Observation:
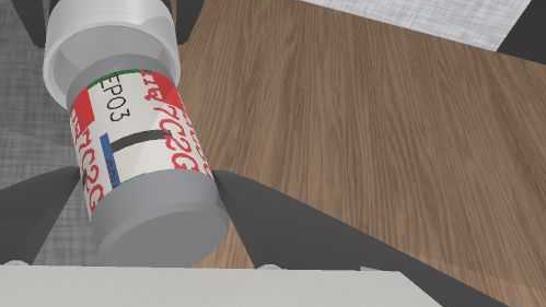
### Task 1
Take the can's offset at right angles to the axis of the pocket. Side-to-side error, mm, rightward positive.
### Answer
2.8 mm
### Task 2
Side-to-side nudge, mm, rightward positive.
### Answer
-2.8 mm
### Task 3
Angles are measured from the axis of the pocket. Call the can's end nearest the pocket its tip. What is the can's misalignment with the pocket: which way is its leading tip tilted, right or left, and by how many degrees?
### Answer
Left, 11 degrees
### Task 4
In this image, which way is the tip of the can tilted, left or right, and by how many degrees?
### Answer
Left, 11 degrees
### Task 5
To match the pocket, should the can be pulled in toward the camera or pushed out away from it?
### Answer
Pulled in
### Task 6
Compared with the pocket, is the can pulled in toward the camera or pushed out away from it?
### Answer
Pushed out
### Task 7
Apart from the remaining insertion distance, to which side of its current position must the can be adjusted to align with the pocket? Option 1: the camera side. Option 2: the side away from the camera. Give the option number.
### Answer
1
